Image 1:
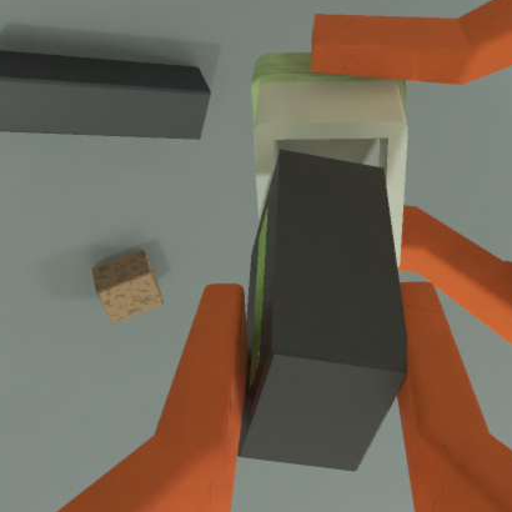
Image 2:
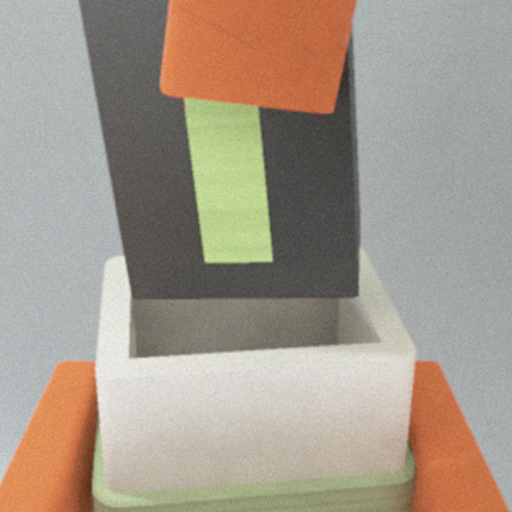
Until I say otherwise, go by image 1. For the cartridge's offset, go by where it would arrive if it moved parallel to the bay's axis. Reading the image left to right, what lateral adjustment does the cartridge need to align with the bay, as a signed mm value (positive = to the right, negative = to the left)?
+2.9 mm

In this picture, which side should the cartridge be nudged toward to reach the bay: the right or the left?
It should be nudged toward the right.

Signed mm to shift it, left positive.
-2.9 mm

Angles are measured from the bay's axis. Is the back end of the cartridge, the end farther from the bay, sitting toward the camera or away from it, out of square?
Away from it

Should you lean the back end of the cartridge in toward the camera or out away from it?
toward

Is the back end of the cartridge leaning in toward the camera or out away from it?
away

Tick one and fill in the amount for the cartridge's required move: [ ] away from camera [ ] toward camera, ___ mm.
Away from camera, 1.2 mm

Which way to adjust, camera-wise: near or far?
Far.

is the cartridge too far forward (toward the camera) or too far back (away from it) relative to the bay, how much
too far forward, 1.2 mm

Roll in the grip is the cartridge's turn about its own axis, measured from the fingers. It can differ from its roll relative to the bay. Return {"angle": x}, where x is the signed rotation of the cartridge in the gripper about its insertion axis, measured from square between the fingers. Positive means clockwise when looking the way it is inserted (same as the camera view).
{"angle": 14}

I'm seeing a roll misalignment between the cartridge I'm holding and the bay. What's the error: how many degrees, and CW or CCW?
14° CW
